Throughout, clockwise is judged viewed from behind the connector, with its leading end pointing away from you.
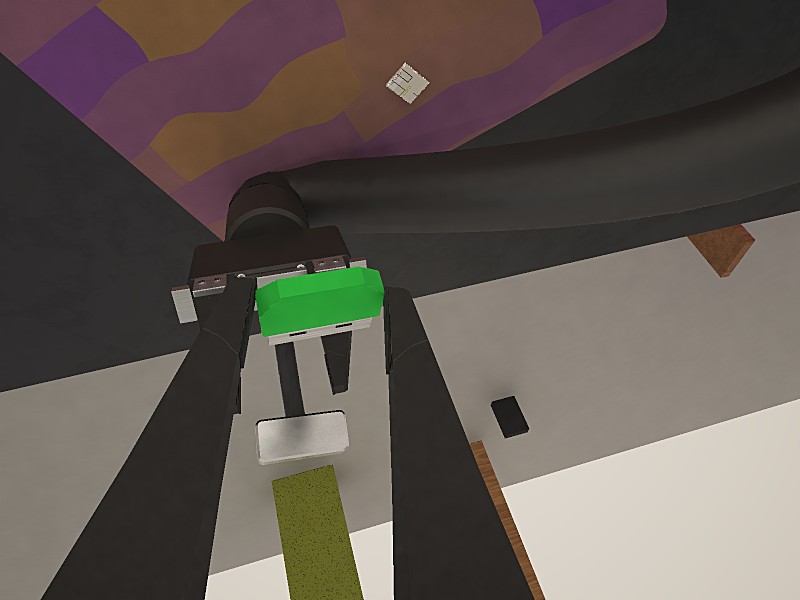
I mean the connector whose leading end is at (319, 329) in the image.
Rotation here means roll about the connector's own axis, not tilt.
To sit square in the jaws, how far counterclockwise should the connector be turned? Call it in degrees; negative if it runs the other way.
-15
